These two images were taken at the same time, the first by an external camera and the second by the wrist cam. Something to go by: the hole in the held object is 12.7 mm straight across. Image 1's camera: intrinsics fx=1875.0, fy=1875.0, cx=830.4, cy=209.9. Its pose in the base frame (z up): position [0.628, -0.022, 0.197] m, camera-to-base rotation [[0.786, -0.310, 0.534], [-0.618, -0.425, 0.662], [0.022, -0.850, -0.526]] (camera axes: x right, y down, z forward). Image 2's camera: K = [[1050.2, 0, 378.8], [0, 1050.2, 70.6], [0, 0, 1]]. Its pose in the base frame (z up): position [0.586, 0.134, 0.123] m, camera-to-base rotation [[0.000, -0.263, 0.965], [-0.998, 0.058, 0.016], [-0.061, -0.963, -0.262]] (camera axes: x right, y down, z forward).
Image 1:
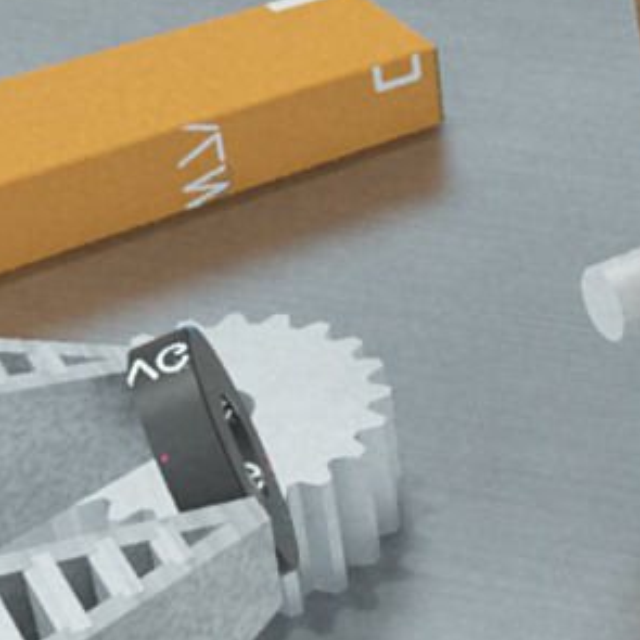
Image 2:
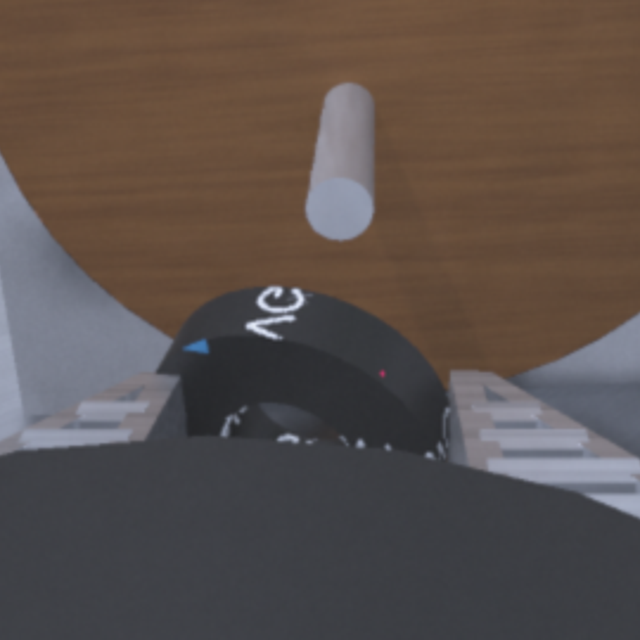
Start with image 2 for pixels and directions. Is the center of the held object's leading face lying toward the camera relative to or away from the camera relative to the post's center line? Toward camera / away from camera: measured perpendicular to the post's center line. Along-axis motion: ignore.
away
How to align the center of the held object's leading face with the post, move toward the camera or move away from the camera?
toward
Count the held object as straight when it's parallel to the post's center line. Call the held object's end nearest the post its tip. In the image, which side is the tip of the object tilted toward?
Right
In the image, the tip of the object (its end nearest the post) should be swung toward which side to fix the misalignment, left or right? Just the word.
left
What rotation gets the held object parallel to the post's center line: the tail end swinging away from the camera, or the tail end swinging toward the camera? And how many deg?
toward, 17°
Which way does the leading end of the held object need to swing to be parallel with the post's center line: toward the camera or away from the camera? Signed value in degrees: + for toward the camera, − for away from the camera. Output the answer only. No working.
-17
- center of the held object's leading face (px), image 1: (245, 446)
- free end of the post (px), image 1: (602, 304)
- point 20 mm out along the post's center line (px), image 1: (457, 361)
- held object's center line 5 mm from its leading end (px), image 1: (202, 465)
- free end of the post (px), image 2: (339, 209)
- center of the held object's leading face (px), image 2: (309, 396)
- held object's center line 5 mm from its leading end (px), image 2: (294, 435)
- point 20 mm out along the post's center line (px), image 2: (333, 271)
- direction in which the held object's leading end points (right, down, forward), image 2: [0.24, -0.50, 0.83]
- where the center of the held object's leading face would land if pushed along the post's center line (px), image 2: (329, 218)
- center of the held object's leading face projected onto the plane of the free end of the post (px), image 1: (596, 307)
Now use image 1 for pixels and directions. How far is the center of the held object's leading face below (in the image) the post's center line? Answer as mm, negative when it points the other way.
0.1
